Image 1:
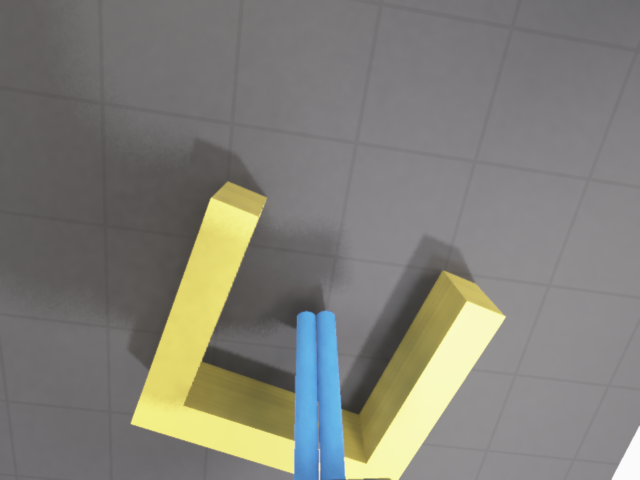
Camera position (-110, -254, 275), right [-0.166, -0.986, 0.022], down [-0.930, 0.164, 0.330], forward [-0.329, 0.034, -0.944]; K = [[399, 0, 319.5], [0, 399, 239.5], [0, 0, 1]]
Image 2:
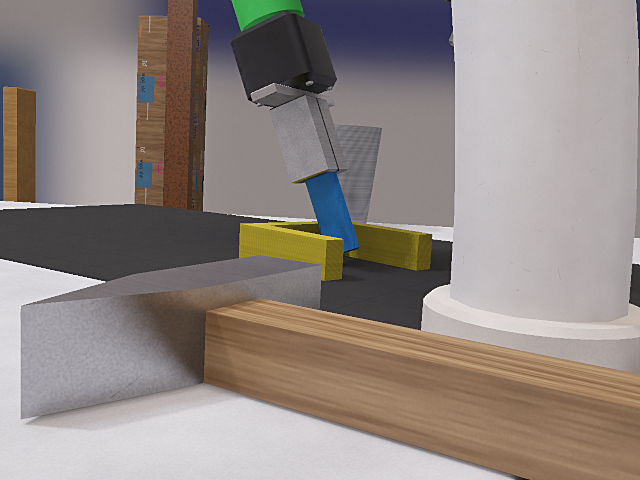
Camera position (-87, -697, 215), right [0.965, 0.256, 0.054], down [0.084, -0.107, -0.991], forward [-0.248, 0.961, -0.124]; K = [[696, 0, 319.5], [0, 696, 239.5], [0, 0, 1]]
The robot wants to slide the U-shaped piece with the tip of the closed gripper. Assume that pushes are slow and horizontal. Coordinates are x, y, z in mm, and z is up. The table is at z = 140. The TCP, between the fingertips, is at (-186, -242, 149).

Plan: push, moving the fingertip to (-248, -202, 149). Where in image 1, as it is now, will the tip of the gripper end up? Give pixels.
(244, 468)

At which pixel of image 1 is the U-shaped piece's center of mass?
(299, 372)

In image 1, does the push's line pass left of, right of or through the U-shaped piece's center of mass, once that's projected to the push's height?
Through it

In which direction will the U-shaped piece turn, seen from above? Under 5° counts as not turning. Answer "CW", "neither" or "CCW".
neither
